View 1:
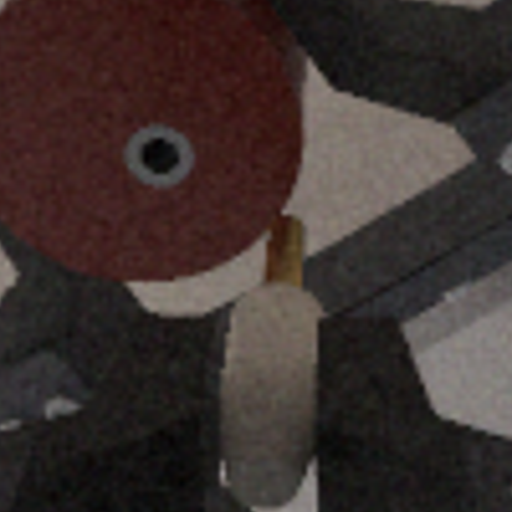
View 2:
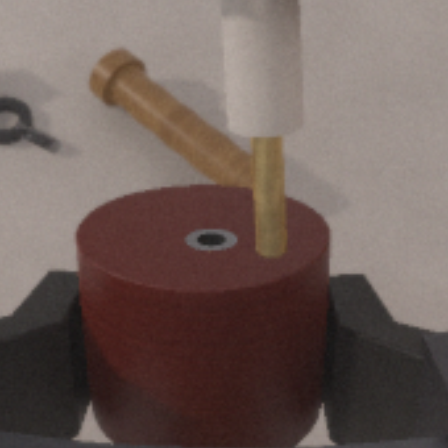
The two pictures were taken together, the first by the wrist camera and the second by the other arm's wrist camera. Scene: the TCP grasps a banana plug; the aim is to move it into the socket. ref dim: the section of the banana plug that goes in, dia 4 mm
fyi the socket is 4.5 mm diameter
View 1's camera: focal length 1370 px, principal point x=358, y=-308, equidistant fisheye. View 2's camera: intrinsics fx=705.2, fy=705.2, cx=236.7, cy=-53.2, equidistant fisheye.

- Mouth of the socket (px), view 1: x=159, y=156
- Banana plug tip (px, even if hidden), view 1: x=287, y=227
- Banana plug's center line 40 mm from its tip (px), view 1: x=265, y=464
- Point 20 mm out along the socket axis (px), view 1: x=136, y=241
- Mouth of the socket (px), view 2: x=211, y=239
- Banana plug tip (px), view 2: x=271, y=253
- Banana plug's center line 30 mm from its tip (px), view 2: x=261, y=28
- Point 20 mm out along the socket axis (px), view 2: x=210, y=113
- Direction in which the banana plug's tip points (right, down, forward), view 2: [0.05, 1.00, 0.06]
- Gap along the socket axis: 4.4 mm
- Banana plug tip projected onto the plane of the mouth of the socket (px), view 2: x=271, y=282
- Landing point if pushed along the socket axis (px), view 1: x=288, y=209
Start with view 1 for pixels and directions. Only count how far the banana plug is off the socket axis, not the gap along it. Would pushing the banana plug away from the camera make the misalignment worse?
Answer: Yes
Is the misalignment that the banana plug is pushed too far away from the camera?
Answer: Yes
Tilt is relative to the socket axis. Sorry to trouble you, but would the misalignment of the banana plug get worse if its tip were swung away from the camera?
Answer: No
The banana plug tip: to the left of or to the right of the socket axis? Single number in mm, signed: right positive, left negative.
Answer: 15.3
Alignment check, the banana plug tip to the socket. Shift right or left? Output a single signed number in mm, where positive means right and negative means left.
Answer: -15.3
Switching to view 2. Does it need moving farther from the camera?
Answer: Yes.
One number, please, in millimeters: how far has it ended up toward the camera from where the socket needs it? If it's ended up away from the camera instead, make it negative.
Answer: +13.4 mm
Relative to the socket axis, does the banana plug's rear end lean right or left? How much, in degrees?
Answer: Left, 3.0°
